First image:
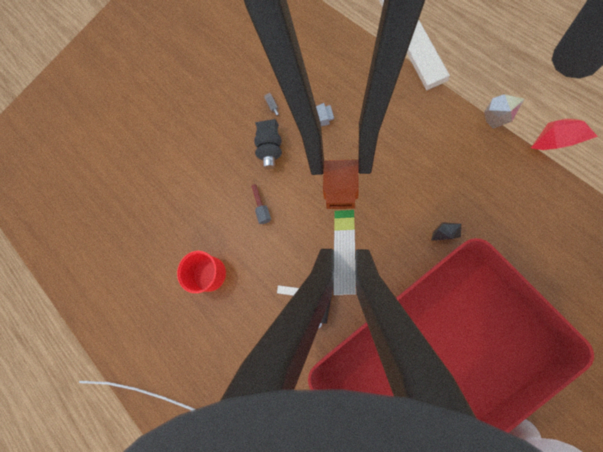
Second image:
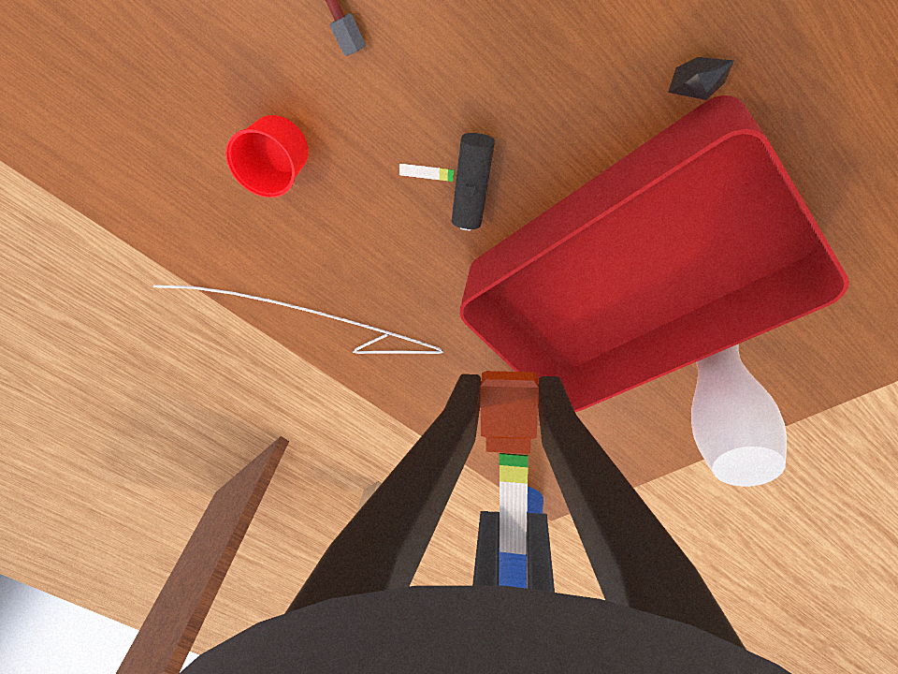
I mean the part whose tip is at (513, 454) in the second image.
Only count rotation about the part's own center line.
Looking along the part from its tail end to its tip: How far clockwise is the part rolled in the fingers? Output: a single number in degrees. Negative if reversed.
-6

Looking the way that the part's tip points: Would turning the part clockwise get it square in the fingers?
yes
